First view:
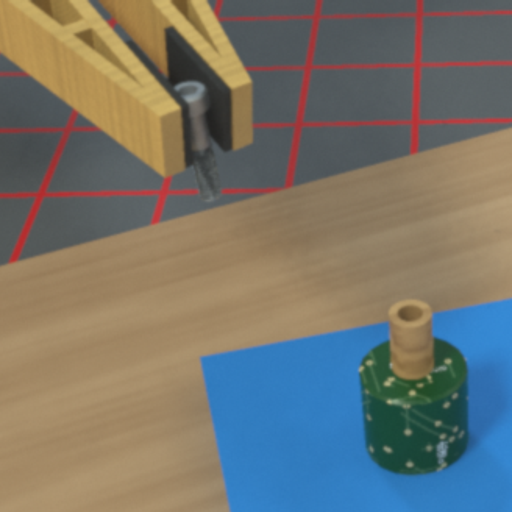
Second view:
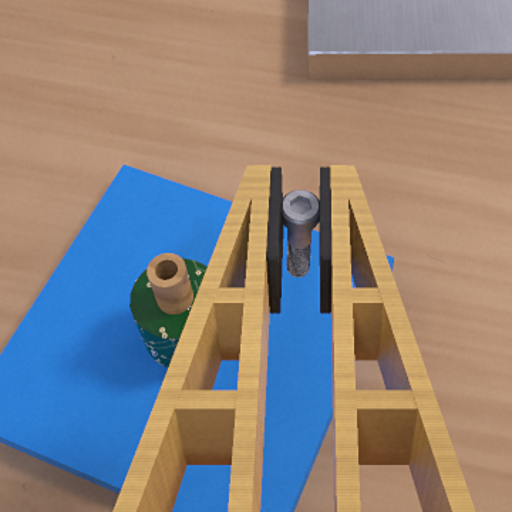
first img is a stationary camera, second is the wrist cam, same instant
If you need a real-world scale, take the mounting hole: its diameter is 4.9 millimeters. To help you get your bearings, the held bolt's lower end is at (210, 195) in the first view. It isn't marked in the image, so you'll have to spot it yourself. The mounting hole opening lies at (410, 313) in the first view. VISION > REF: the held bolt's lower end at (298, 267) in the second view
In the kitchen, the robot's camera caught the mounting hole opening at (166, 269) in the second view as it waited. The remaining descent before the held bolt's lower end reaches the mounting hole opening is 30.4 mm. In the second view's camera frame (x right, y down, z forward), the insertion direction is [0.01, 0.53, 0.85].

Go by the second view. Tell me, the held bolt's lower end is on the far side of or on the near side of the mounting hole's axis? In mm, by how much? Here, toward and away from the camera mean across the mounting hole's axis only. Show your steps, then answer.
The second view: tip at (298, 267), mounting hole at (166, 269)
The first view: tip at (210, 195), mounting hole at (410, 313)
Let g be the gap along the axis, d the offset away from the second view's camera, and s the offset to the right in the second view
s ≈ 24.5 mm
In the second view it looks -6.6 mm out along the axis: 0.51 g + 0.86 d - 0.11 s = -6.6
In the first view it looks 21.9 mm out along the axis: 0.78 g - 0.43 d - 0.46 s = 21.9
Solving: g = 30.2 mm, d = -22.4 mm
Answer: 22.4 mm to the near side
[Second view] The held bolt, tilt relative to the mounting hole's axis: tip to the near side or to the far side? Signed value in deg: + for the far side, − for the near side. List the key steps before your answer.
If it were straight, the held bolt would be seen about 29° from end-on
It's seen about 28° from end-on
Its upper end leans 29 - 28 = 1° to the near side, so its tip points to the far side
Answer: 1
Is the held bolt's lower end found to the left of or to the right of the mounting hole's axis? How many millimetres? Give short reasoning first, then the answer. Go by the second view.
Tip at (298, 267), mounting hole at (166, 269)
Gap along the axis ≈ 30.4 mm
Pushed straight in, it lands at (301, 340)
Its miss has a component of 119.0 px right
Scale that way ≈ 4.86 px/mm
Offset = 119.0 / 4.86 = 24.5 mm
Answer: 24.5 mm right
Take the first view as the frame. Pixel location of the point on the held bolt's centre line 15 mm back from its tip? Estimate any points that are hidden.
(194, 119)
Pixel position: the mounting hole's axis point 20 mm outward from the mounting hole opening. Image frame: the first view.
(405, 226)
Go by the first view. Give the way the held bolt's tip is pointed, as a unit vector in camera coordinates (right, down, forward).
[0.08, 0.74, 0.67]
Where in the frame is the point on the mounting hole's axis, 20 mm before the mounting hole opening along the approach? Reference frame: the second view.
(150, 219)
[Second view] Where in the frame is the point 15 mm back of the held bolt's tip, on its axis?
(299, 223)
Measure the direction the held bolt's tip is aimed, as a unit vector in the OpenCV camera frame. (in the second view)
[-0.04, 0.52, 0.86]
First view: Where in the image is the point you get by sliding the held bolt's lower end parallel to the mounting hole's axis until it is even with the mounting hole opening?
(233, 331)
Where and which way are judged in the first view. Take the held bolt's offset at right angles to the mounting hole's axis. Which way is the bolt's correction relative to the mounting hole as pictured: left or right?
Right
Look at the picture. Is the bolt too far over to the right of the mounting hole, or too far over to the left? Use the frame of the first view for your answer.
left
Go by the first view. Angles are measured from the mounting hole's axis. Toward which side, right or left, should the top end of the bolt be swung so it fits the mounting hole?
right
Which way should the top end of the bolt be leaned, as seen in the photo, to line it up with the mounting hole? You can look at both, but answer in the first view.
Right
